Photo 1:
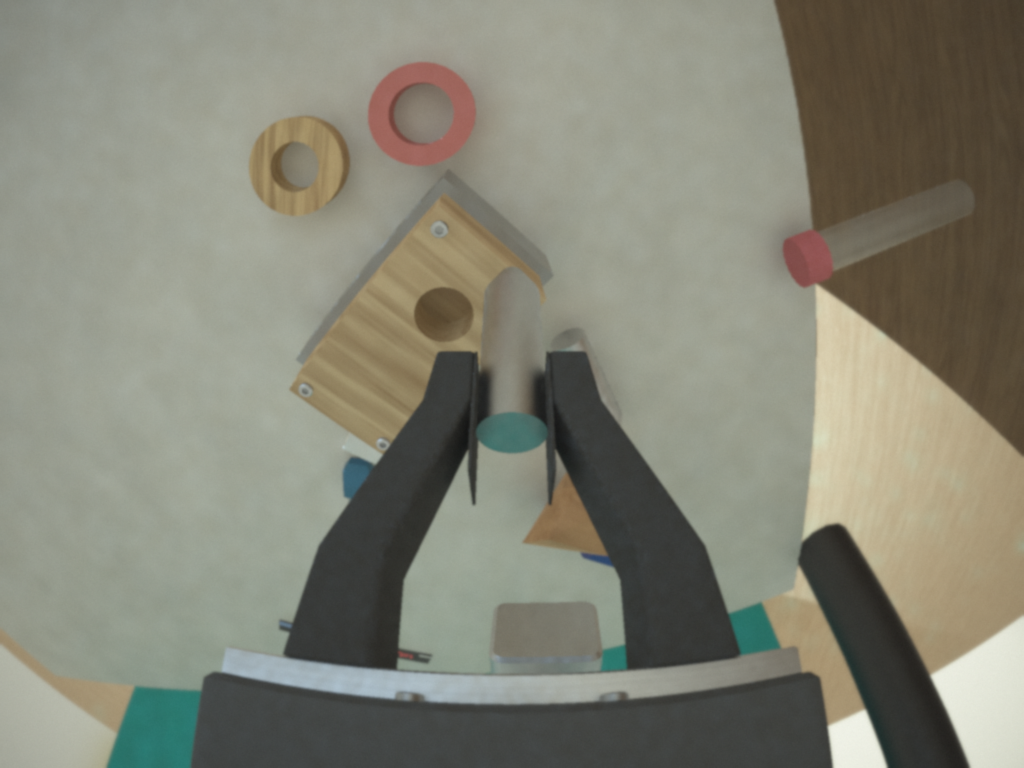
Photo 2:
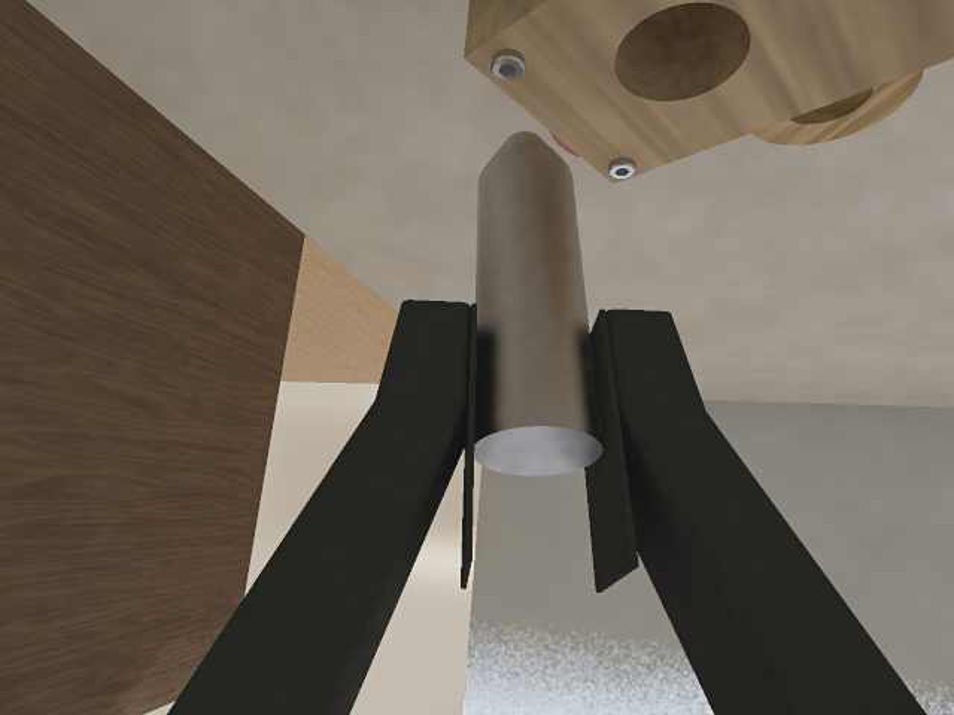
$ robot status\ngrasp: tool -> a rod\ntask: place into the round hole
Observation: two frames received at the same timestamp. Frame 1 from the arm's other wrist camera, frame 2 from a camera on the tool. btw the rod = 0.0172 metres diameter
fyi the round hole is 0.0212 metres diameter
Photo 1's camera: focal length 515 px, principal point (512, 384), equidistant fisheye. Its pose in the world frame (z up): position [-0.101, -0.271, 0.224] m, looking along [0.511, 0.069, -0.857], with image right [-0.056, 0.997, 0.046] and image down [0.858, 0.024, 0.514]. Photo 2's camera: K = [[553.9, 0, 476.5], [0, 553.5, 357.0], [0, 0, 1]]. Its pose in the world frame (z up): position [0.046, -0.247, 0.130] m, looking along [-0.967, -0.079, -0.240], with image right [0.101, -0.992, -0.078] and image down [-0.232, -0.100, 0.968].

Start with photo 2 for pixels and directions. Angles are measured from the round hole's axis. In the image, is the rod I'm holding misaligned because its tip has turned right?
No
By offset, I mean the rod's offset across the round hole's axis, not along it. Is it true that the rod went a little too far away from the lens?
Yes
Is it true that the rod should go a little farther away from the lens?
No
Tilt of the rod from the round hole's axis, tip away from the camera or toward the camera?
Away
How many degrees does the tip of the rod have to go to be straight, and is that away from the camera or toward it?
17°, toward the camera
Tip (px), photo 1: (511, 276)
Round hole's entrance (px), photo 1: (443, 315)
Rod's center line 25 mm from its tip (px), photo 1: (511, 329)
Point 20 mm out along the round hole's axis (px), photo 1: (439, 340)
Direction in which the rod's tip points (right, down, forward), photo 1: [0.00, -0.75, 0.66]
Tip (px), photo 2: (523, 149)
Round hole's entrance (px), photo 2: (679, 57)
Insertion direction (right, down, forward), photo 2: [0.08, -0.97, 0.24]
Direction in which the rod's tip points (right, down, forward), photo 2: [0.02, -0.85, 0.53]
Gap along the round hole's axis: 9 mm
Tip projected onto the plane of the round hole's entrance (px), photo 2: (526, 110)
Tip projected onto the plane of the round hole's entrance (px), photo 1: (510, 268)
